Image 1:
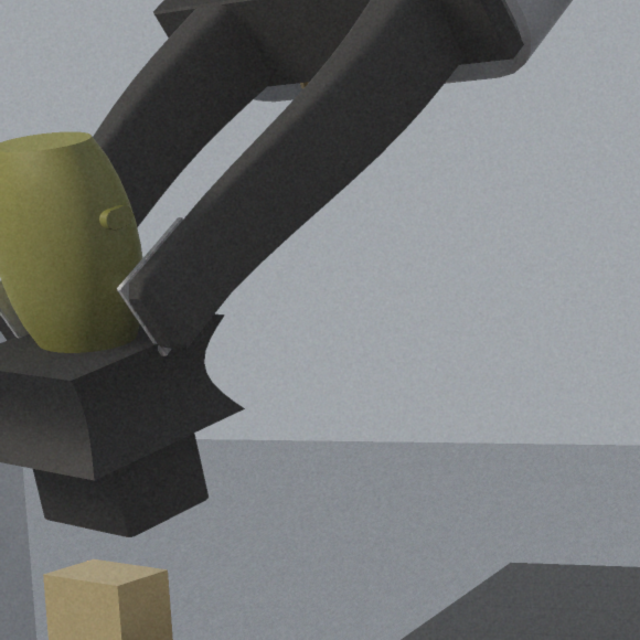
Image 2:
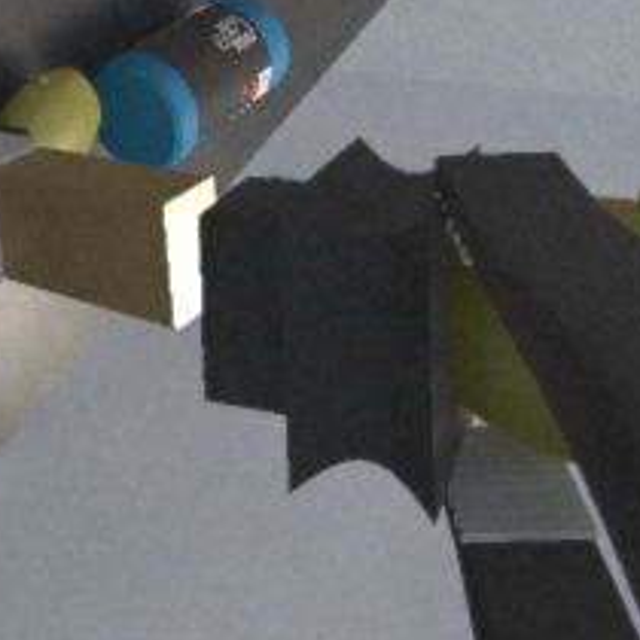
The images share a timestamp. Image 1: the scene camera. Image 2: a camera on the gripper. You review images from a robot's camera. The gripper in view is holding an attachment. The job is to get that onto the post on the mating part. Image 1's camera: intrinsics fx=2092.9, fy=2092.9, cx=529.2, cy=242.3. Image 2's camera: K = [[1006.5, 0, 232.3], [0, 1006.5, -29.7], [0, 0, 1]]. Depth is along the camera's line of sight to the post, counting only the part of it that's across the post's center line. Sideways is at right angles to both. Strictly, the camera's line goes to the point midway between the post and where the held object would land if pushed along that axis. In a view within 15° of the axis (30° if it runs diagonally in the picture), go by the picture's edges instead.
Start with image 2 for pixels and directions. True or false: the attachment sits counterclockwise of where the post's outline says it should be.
False.
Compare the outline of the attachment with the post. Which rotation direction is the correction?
Counterclockwise
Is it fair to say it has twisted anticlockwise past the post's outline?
No
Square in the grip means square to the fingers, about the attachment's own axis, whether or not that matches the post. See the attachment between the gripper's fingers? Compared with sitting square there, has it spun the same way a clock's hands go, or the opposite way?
It has spun the same way as a clock's hands, by 6°.
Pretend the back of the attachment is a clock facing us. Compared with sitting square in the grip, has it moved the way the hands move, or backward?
It has moved the way the hands move, 6°.
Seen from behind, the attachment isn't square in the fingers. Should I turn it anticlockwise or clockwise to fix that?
anticlockwise
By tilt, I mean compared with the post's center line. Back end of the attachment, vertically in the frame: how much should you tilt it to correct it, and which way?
6°, down
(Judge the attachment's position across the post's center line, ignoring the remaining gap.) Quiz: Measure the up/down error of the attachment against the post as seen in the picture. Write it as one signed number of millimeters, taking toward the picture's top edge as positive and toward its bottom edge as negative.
-3.3 mm
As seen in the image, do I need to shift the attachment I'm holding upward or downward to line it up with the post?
upward
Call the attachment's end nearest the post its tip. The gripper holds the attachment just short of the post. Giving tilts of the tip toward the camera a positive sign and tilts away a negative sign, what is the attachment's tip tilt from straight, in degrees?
+9°
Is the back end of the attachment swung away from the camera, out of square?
Yes
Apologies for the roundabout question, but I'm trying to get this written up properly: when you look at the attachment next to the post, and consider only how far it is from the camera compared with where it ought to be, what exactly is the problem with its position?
It's too close to the camera
